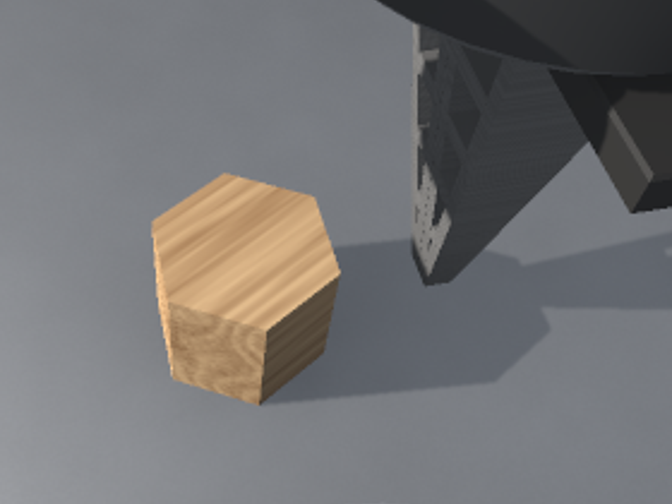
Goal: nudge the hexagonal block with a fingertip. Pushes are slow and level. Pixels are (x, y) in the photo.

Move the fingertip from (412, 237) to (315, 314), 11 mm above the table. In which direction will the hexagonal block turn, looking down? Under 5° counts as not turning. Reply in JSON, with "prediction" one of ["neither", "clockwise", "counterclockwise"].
{"prediction": "clockwise"}
